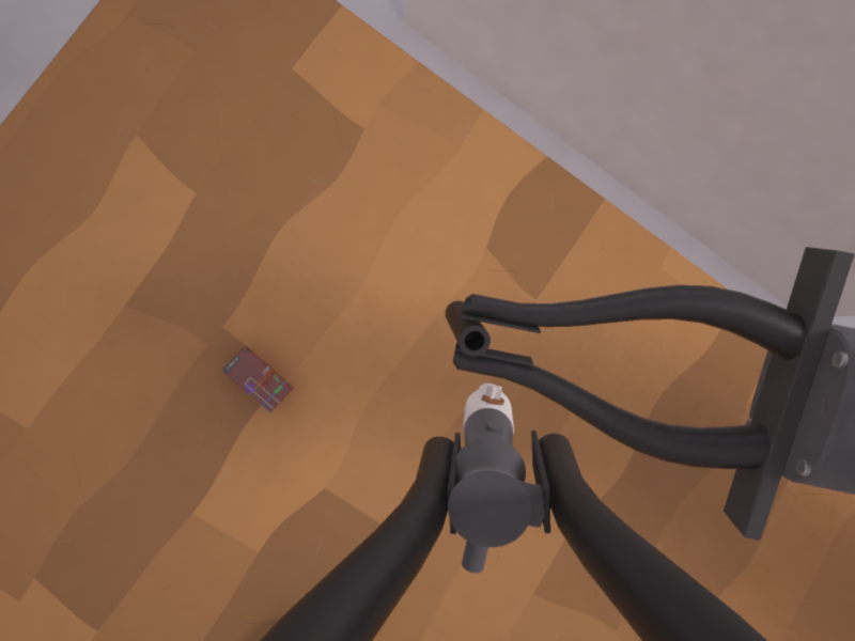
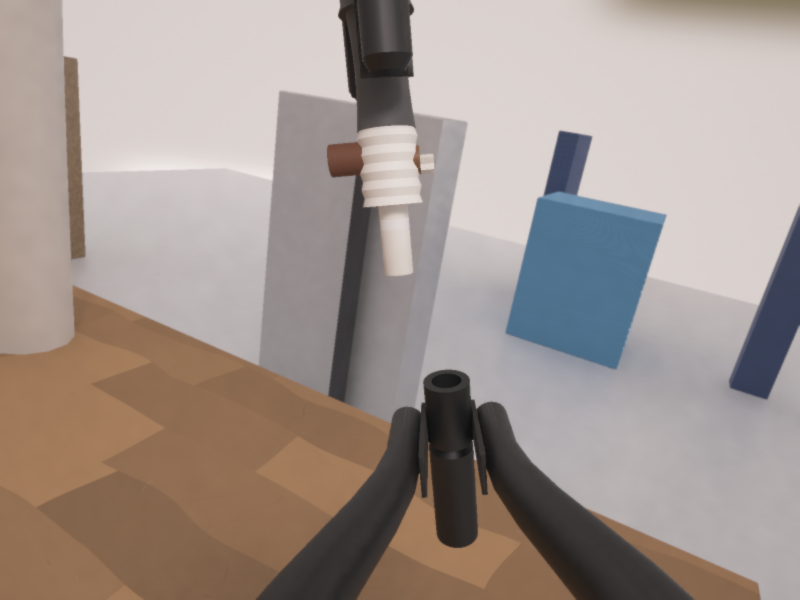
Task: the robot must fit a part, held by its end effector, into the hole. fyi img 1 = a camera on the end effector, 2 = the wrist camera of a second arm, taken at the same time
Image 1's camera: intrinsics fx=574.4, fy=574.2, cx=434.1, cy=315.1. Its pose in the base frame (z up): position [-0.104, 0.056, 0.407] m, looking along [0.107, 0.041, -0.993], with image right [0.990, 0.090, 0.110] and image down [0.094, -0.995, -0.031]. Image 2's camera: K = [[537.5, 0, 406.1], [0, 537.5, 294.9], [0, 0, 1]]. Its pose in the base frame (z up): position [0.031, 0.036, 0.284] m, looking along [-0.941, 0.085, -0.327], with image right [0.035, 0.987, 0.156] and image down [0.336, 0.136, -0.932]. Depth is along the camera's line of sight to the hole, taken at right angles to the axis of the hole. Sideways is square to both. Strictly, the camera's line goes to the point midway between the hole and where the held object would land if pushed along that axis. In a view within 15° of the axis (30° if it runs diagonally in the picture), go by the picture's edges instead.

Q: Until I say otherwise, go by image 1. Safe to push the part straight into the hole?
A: Not yet. Swing the part's rear end 8° right and 6° to the far side, pivoting on its tip. Move the part 4 mm right and 7 mm to the near side. Then push it straight in.
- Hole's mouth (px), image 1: [474, 341]
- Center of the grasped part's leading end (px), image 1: [487, 392]
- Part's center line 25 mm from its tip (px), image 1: [488, 427]
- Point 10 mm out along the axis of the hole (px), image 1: [479, 349]
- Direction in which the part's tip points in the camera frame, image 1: [0.09, -0.18, 0.98]
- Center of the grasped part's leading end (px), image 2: [398, 273]
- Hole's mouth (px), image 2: [446, 380]
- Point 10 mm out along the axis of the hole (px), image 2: [443, 338]
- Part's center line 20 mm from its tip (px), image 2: [389, 170]
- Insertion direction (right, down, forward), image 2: [0.09, 0.94, 0.34]
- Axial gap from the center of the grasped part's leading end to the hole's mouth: 25 mm
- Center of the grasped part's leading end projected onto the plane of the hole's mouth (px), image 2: [409, 385]
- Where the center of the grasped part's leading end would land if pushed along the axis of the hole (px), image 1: [473, 365]
